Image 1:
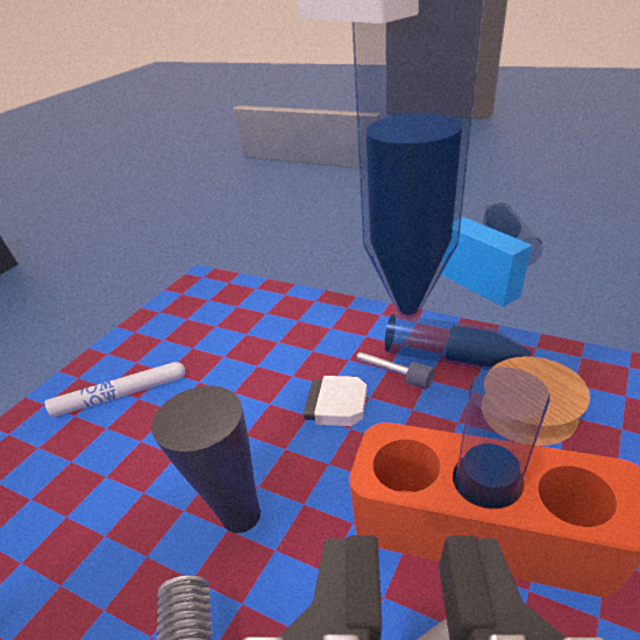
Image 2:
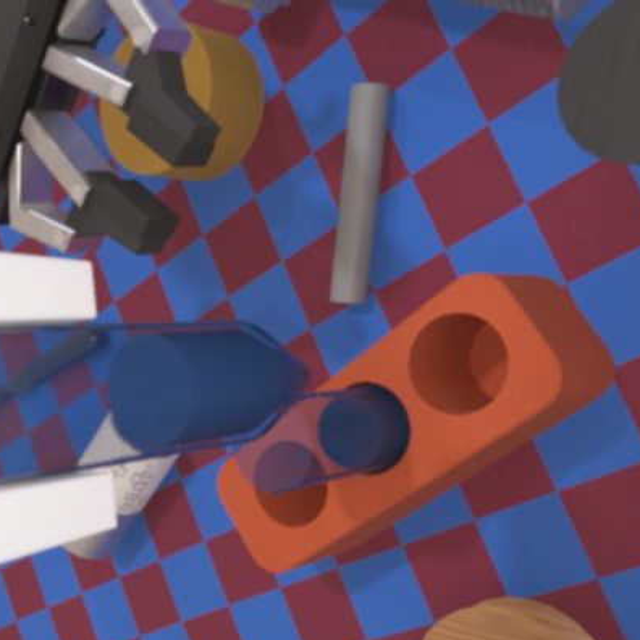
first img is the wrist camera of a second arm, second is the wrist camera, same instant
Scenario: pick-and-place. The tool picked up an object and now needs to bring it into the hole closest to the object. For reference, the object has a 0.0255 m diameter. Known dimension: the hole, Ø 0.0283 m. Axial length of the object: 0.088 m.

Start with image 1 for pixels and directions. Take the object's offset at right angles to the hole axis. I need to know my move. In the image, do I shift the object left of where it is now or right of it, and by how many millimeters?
Right of it, 0.7 mm
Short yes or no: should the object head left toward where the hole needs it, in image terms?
No
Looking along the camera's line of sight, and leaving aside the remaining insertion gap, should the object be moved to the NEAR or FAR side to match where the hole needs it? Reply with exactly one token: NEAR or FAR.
FAR
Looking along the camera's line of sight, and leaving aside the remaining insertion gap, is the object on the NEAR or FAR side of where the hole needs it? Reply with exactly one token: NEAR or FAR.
NEAR
